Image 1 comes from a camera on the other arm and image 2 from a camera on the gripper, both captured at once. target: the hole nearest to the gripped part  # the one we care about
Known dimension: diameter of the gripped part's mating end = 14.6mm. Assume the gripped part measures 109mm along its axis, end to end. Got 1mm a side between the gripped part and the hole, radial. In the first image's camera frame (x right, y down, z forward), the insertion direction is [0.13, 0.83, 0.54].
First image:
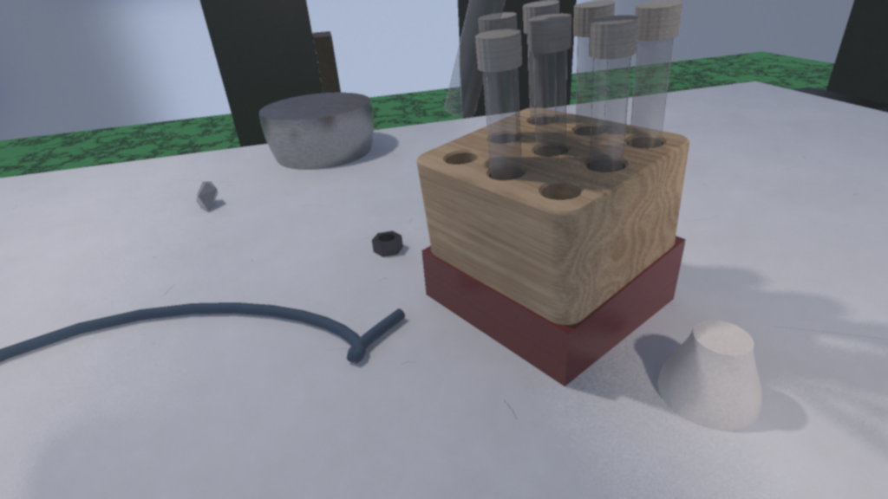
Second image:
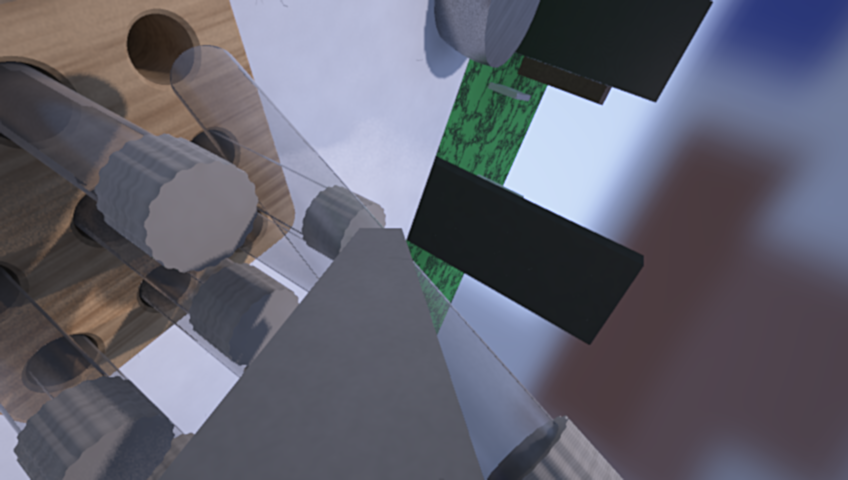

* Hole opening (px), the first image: (461,156)
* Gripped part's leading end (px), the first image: (459,112)
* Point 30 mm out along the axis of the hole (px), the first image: (454,98)
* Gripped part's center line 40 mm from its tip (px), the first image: (481,23)
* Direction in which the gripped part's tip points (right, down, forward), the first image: [-0.23, 0.81, 0.54]
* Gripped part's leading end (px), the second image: (204,74)
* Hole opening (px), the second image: (165,51)
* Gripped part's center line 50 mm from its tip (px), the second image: (337,236)
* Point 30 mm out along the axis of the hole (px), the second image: (244,83)
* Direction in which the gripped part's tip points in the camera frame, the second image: [-0.64, -0.71, 0.30]
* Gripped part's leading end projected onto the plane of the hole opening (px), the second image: (139,48)
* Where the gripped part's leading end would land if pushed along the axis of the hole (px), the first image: (464,161)

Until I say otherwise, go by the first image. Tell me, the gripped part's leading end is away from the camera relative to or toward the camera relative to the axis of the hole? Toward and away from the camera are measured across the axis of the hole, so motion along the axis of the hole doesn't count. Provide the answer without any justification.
Toward

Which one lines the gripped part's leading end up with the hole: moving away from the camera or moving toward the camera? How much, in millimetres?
Away, 6 mm

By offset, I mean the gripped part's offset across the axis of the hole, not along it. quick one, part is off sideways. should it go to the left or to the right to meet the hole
to the left

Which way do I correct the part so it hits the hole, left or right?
left

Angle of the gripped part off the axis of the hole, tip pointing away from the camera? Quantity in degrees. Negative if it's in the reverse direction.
1

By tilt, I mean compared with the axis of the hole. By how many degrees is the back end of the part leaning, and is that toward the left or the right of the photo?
20°, toward the right.

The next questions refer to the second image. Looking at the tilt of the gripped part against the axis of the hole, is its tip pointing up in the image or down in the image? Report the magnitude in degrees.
Up, 20°

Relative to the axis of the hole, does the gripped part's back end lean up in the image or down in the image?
Down
